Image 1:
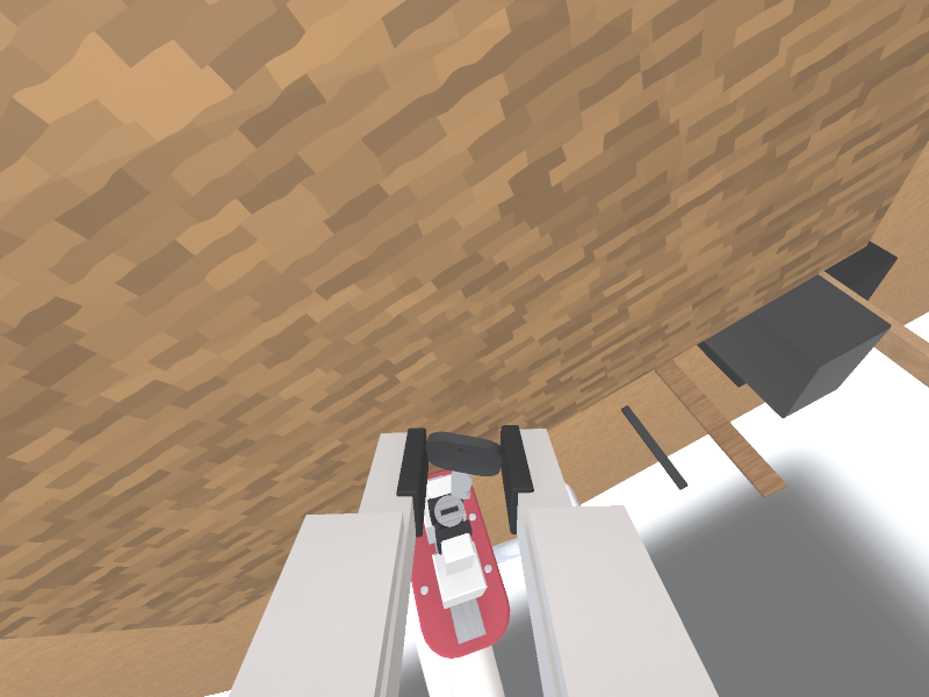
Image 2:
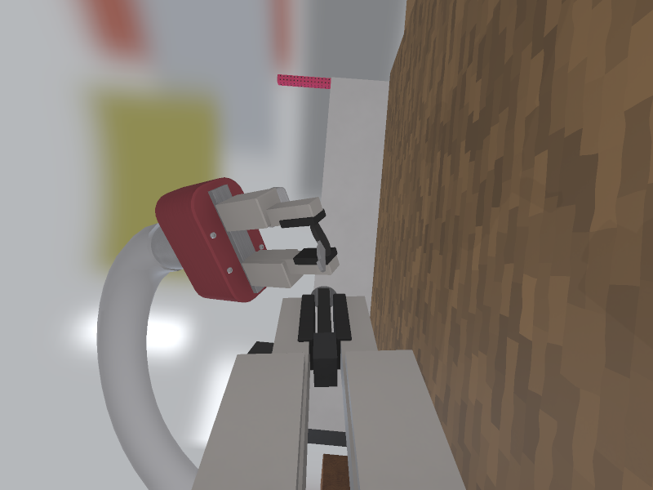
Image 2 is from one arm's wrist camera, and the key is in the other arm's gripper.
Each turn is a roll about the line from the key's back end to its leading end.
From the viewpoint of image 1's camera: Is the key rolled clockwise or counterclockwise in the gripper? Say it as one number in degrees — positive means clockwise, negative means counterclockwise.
12
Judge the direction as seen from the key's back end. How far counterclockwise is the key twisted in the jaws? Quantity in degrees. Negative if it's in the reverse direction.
-12
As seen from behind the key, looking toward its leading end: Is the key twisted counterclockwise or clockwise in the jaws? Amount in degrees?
12° clockwise
